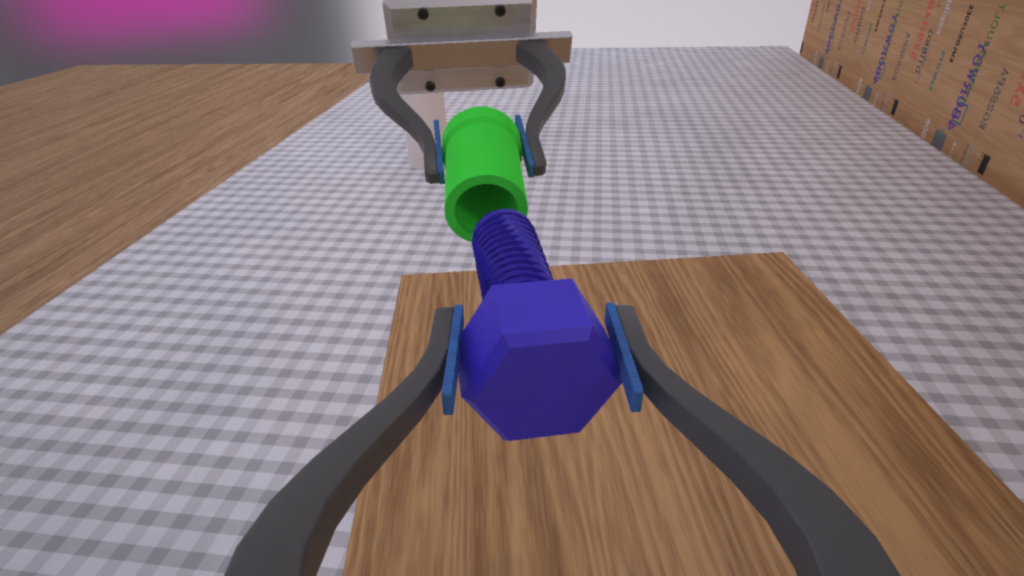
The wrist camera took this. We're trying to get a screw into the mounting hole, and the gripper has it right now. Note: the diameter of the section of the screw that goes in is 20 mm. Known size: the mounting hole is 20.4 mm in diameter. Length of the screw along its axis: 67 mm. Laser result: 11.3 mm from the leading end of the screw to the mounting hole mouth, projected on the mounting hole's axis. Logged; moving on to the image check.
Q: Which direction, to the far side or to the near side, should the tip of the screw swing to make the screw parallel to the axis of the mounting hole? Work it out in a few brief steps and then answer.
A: Tip at (503, 236)
50 mm back along its center line: (532, 341)
If it were straight, that would be at (516, 362)
The difference has a component of 17.3 px to the near side
At about 2.77 px/mm, that's 17.3 / 2.77 = 6.2 mm
Its back end leans asin(6.2 / 50) = 7° that way, so its tip points to the far side
Answer: near side
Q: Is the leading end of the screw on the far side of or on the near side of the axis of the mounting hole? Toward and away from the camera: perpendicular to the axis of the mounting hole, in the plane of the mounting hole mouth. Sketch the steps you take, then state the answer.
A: Tip at (503, 236), mounting hole at (486, 211)
Gap along the axis ≈ 11.3 mm
Pushed straight in, it lands at (500, 215)
Its miss has a component of 4.9 px to the far side
Scale that way ≈ 2.58 px/mm
Offset = 4.9 / 2.58 = 1.9 mm
Answer: far side
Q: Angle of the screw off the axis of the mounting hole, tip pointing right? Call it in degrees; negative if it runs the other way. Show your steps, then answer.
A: Tip at (503, 236)
50 mm back along its center line: (532, 341)
If it were straight, that would be at (516, 362)
The difference has a component of 17.4 px right
At about 4.21 px/mm, that's 17.4 / 4.21 = 4.1 mm
Its back end leans asin(4.1 / 50) = 5° that way, so its tip points left
Answer: -5
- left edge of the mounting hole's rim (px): (454, 214)
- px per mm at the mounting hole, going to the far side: 2.6
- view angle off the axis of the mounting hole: 35°
